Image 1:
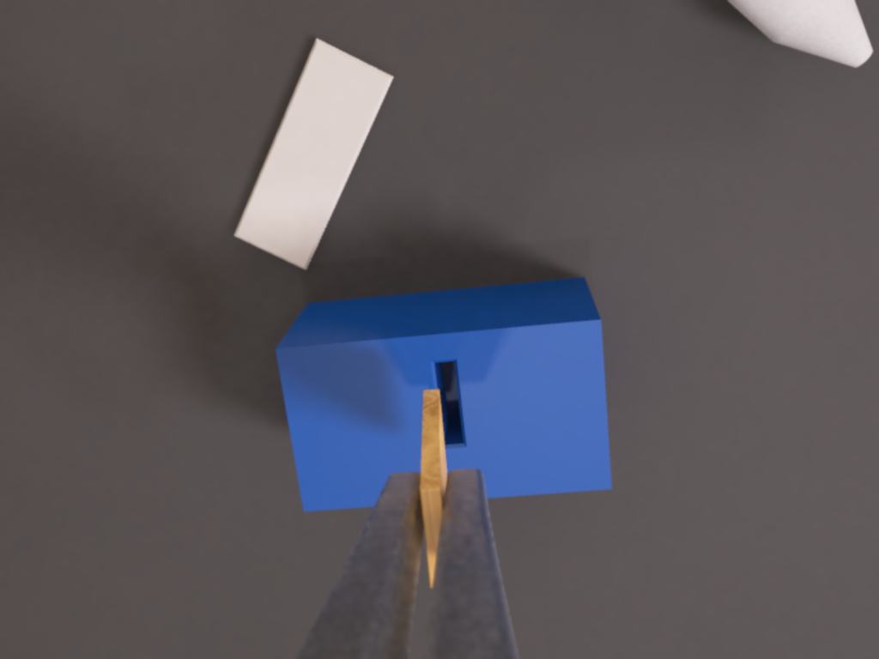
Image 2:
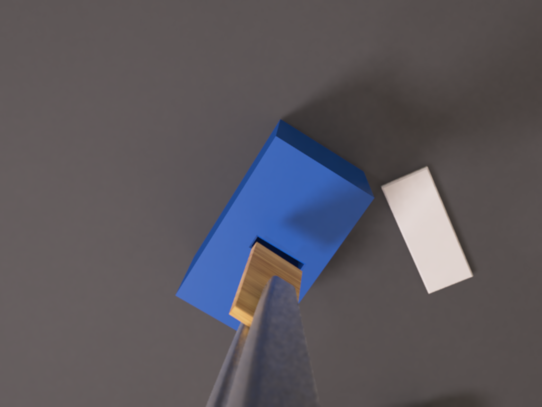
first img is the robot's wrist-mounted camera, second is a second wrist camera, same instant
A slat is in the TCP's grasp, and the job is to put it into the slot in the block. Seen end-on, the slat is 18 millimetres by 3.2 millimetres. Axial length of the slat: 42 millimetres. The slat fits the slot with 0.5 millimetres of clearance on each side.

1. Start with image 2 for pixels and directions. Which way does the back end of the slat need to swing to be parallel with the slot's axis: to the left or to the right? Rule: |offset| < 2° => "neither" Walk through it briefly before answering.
Leading end at (277, 259)
10 mm back along its center line: (273, 273)
If it were straight, that would be at (275, 272)
The difference has a component of 1.6 px to the left
At about 3.21 px/mm, that's 1.6 / 3.21 = 0.5 mm
Its back end leans asin(0.5 / 10) = 3° that way, so its leading end points to the right
=> Right
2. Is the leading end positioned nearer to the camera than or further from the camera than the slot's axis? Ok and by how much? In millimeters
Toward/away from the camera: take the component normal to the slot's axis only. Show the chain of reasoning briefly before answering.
Image 2: leading end at (277, 259), slot at (277, 255)
Image 1: leading end at (435, 430), slot at (448, 404)
Let g be the gap along the axis, d the offset away from image 2's camera, and s the offset to the right in image 2
s ≈ -0.1 mm
In image 2 it looks 1.4 mm out along the axis: 0.39 g + 0.92 d = 1.4
In image 1 it looks 5.5 mm out along the axis: 0.38 g - 0.58 d - 0.72 s = 5.5
Solving: g = 10.1 mm, d = -2.8 mm
=> 2.8 mm nearer
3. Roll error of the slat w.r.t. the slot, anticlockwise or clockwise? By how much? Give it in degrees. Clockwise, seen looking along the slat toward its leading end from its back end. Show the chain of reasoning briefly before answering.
Across its leading end, its midline runs from (254, 245) to (299, 274)
Matched to the slot, that would run from (253, 245) to (300, 274)
So it's rolled about 1° clockwise
=> 1° clockwise
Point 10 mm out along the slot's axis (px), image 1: (446, 423)
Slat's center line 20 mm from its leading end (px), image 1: (435, 476)
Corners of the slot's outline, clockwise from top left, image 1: (434, 363), (454, 361), (463, 444), (444, 446)
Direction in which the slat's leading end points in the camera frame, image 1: [0.00, -0.32, 0.95]
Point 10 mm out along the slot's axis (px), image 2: (276, 267)
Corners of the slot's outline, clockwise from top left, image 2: (257, 237), (304, 264), (297, 274), (251, 246)
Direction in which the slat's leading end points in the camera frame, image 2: [0.11, -0.33, 0.94]
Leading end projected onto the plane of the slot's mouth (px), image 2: (278, 248)
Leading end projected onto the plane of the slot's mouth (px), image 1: (438, 411)
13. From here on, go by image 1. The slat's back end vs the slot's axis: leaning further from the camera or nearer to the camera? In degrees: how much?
1° further
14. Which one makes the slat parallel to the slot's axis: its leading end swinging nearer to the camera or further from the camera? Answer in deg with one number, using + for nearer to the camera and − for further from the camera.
-1
